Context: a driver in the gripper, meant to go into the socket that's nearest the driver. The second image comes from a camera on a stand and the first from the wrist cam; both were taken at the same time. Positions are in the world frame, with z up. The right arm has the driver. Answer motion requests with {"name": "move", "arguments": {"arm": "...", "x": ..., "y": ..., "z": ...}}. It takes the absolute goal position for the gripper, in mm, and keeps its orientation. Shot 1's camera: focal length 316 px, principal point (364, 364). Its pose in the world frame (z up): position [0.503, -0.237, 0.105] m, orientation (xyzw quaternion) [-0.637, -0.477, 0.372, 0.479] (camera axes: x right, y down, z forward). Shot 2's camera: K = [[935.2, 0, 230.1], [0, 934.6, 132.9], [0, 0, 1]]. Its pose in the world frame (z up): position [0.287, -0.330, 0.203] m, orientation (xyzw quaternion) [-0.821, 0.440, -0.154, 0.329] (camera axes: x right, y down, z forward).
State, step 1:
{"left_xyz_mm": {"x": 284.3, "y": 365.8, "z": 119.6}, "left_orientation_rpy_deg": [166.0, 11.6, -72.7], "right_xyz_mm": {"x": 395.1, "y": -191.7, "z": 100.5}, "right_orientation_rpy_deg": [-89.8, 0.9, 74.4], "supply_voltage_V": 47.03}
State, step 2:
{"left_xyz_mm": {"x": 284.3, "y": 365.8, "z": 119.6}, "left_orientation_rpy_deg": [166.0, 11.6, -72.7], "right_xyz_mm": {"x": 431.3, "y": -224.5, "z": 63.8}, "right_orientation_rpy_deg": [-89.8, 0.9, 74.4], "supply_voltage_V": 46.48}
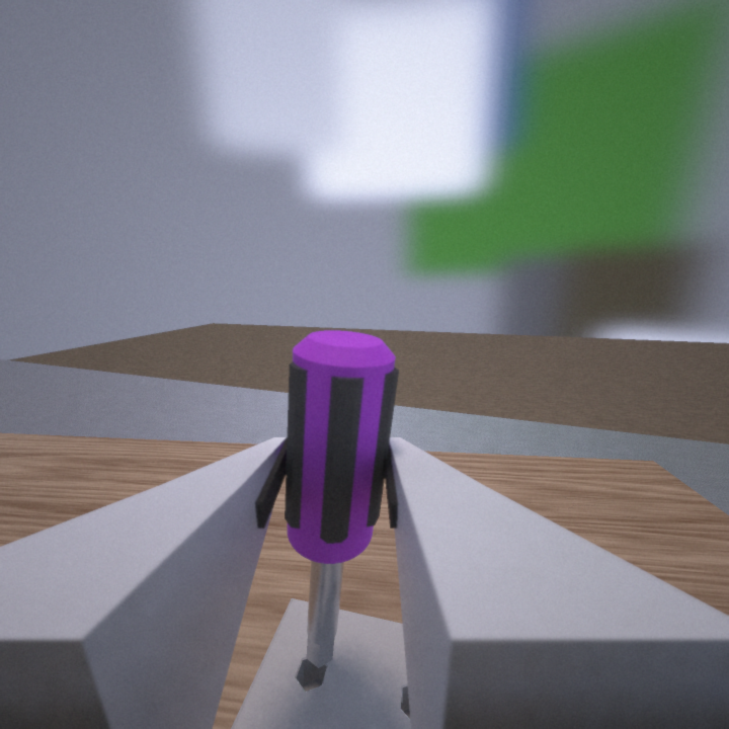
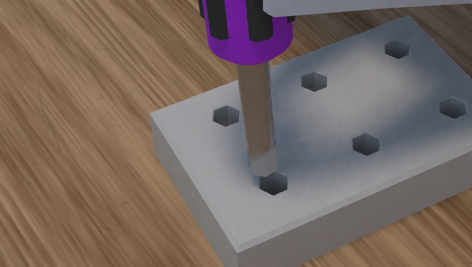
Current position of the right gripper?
{"x": 431.3, "y": -224.5, "z": 63.8}
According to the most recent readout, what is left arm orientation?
[166.0, 11.6, -72.7]
